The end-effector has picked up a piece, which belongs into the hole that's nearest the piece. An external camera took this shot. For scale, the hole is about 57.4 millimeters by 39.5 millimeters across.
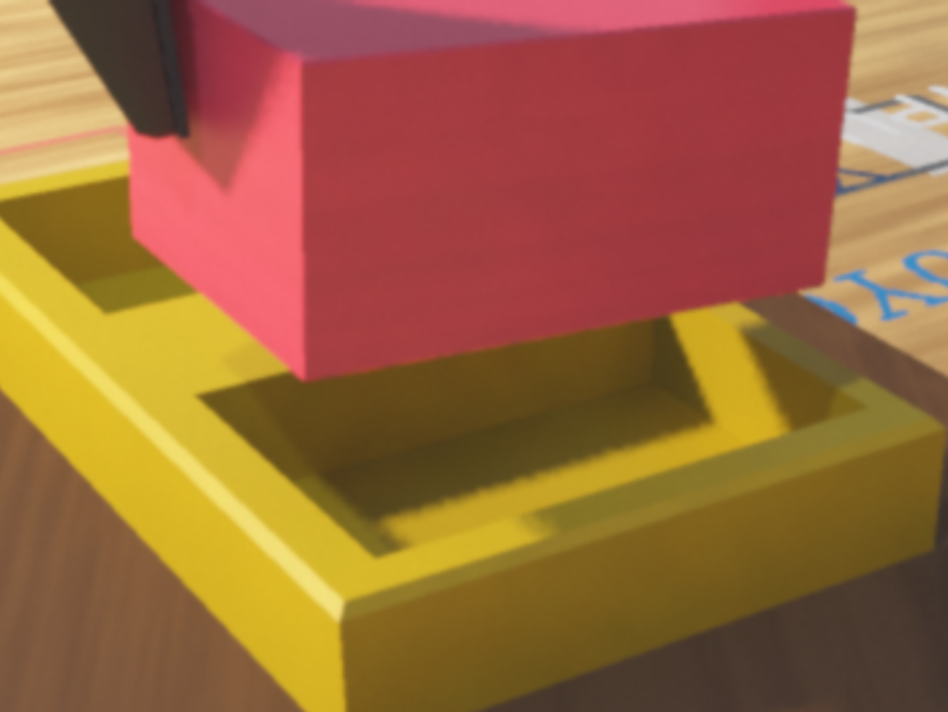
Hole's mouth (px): (532, 401)
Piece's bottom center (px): (480, 263)
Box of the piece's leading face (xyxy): [133, 170, 824, 383]
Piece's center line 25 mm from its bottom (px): (488, 4)
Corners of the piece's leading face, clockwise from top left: (133, 238), (615, 170), (824, 288), (303, 383)
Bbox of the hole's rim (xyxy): [193, 278, 870, 559]
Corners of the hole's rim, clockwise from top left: (193, 394), (654, 278), (870, 407), (374, 559)
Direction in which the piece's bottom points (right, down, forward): [-0.07, 0.86, 0.51]
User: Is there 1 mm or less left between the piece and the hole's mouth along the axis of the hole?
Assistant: No
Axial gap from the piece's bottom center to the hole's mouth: 16.1 mm
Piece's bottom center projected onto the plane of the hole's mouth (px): (484, 411)
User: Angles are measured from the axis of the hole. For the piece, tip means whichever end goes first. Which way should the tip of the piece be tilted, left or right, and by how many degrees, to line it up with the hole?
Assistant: Right, 3 degrees
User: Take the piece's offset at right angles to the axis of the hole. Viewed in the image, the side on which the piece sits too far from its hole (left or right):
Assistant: Left
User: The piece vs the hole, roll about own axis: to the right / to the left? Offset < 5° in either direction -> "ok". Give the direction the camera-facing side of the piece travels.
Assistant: ok
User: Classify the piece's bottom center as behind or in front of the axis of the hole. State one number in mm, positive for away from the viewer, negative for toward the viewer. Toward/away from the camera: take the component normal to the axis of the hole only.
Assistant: -2.2
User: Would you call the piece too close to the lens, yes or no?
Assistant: Yes
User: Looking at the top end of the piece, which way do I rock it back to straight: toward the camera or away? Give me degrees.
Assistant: Toward the camera, 2°
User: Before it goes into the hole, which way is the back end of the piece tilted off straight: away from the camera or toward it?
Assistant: The back end is tilted 2° away from the camera.
